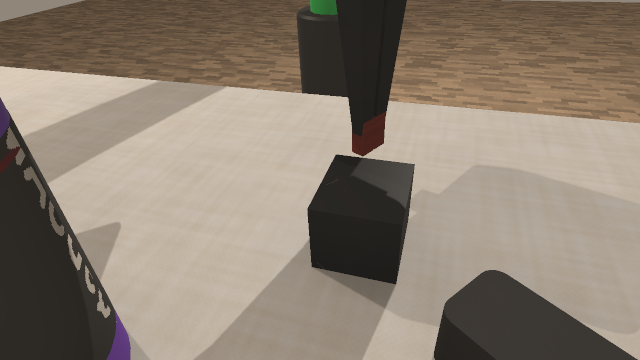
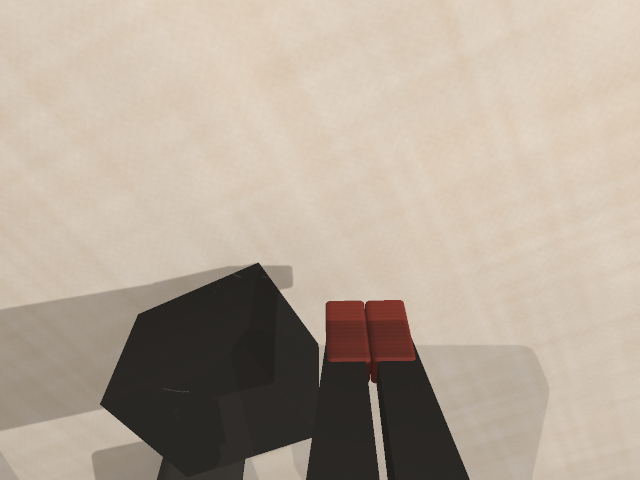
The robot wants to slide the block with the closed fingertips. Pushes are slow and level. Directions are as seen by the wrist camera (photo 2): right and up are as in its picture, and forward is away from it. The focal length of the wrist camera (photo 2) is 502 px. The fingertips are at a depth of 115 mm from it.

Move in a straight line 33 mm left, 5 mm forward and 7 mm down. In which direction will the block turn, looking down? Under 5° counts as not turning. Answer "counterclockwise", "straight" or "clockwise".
counterclockwise

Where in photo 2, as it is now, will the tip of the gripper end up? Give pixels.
(221, 339)

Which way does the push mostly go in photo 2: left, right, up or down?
left

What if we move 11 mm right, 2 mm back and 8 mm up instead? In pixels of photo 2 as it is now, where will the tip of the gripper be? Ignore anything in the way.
(414, 277)

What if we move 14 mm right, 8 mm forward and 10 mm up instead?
(419, 267)

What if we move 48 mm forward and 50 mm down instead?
(351, 445)

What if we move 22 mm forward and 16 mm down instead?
(356, 360)
